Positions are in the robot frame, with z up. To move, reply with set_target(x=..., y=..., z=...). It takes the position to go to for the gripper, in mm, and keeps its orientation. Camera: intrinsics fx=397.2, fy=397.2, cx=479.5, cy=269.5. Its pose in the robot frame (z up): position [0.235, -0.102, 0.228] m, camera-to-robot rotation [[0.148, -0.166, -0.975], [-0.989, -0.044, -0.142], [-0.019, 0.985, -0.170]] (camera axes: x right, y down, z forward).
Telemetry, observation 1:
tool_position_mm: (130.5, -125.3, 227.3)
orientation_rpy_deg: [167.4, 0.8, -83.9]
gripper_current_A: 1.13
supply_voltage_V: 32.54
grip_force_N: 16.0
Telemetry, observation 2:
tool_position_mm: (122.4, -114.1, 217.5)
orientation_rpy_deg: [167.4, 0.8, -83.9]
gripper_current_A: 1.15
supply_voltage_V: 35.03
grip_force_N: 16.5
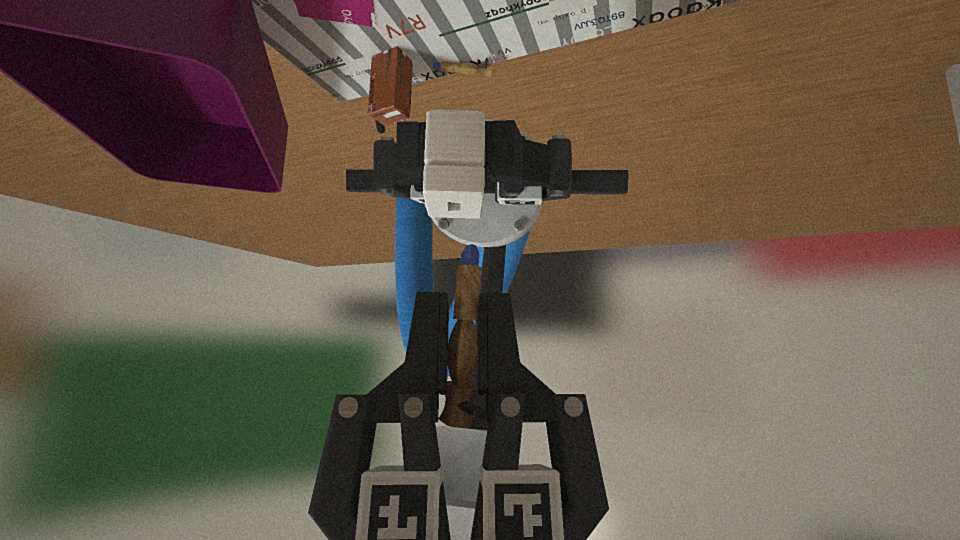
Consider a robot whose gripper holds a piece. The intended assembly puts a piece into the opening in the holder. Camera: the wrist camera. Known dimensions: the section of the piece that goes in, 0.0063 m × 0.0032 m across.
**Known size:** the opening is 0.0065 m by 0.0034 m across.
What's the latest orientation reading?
[167.4, 0.8, -83.9]
